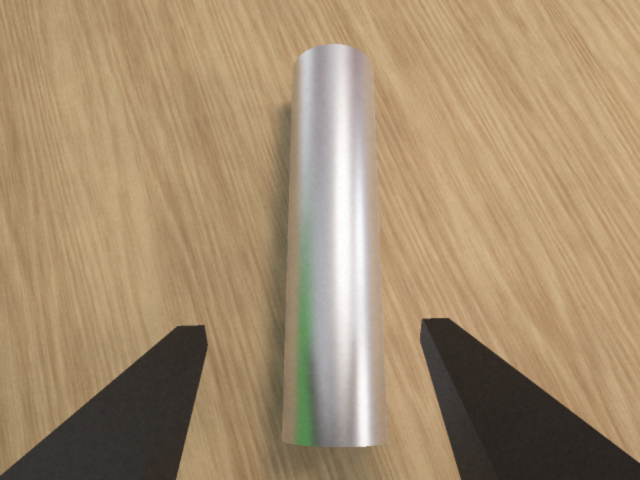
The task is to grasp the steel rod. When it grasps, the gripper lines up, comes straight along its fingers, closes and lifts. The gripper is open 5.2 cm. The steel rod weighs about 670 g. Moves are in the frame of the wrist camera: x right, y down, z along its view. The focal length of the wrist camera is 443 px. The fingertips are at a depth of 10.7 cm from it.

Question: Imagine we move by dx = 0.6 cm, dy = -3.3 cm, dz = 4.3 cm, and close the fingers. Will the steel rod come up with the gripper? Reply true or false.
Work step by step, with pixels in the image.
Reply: Open fingertips: [255, 210] and [408, 206]
Their height above the table: 1.2 cm
Way in: clear.
The fingers overlap it by 2.9 cm from their tips.
Width at the pads: 2.9 cm
Once gripped, the pads press on it head-on.
Weight: about 670 g
Center of mass: [333, 232]
The pads can hold that.
Answer: true

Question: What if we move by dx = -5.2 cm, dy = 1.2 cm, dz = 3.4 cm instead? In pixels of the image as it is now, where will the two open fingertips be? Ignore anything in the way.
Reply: [68, 348] and [232, 343]

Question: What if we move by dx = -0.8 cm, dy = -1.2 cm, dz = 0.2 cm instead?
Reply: [173, 284] and [384, 278]
